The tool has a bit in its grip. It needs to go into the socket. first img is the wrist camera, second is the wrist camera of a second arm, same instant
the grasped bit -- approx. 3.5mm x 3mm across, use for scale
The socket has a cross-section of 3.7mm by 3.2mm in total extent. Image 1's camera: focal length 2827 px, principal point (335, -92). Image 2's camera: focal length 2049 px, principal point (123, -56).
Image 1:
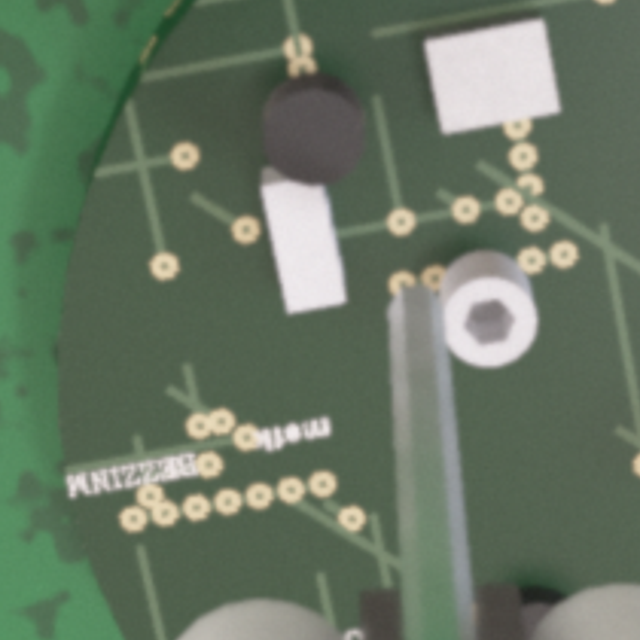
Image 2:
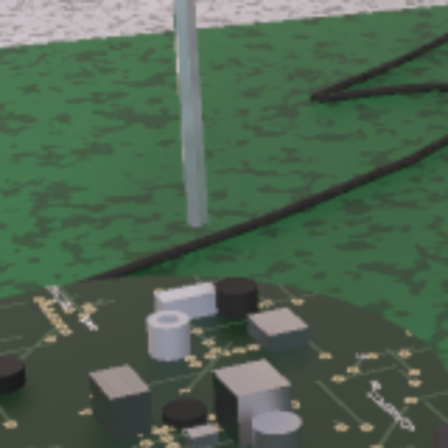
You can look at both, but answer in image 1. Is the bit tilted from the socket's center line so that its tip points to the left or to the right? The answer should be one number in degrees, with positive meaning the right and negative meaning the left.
1
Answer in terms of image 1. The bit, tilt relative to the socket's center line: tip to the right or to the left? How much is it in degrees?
1 deg right
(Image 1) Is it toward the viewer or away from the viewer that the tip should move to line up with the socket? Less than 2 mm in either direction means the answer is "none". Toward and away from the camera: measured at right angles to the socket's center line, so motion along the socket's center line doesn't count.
away
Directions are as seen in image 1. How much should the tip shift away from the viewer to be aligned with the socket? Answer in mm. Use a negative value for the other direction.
7
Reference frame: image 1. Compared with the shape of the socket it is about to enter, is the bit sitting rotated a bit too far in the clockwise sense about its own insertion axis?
Yes
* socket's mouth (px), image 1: (489, 322)
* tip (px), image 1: (416, 306)
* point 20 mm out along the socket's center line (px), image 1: (509, 447)
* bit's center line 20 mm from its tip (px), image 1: (426, 443)
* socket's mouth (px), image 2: (168, 319)
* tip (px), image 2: (197, 223)
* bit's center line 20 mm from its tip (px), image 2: (189, 96)
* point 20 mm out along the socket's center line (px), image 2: (161, 192)
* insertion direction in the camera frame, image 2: [0.06, 0.97, 0.24]
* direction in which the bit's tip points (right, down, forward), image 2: [0.07, 0.97, 0.23]
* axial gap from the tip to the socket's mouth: 12 mm
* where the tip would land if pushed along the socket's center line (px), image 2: (201, 300)
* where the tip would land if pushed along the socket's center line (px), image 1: (409, 237)
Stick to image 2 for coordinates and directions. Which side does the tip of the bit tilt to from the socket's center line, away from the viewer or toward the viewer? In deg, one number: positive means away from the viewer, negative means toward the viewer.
0
